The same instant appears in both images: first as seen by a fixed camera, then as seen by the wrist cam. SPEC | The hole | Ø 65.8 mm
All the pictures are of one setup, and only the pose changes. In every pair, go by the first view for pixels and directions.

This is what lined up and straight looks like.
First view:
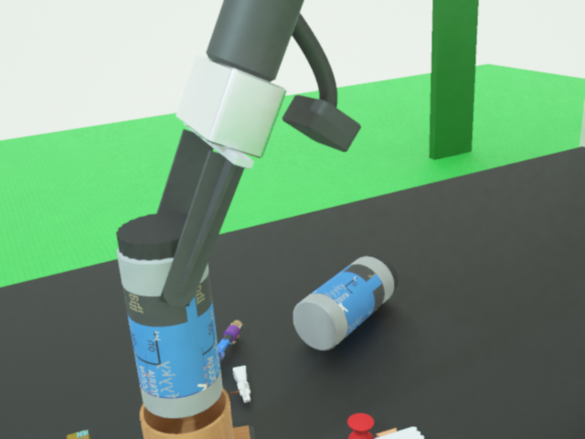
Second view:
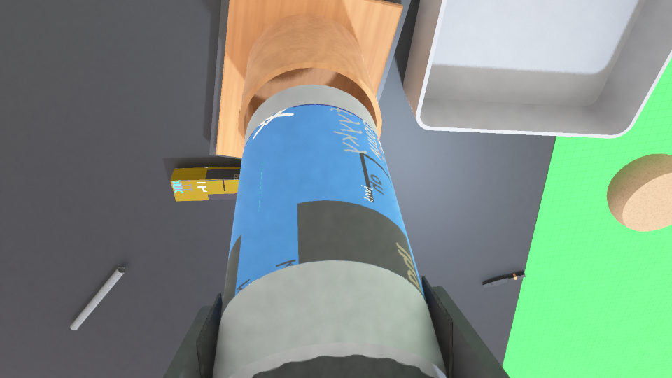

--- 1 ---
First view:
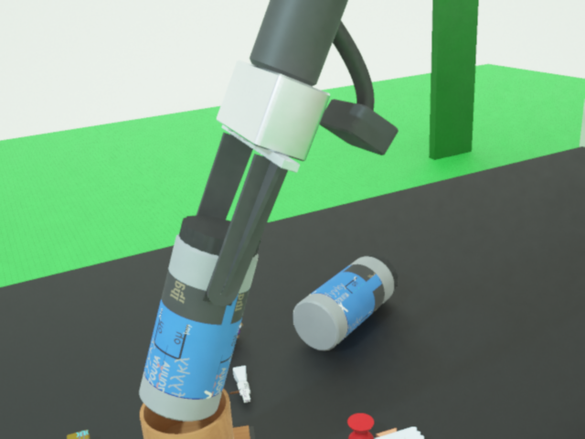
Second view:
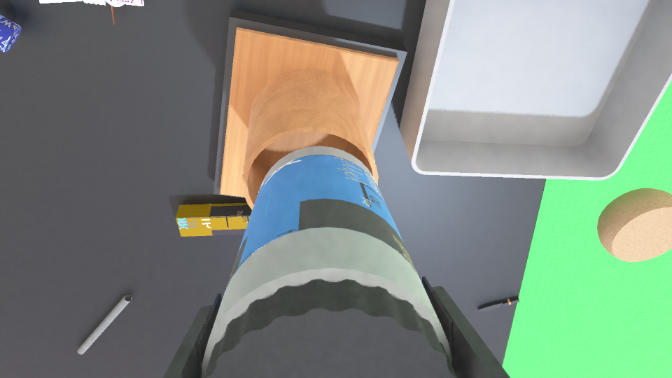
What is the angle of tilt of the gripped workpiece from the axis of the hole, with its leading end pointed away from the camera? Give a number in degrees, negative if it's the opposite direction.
-4
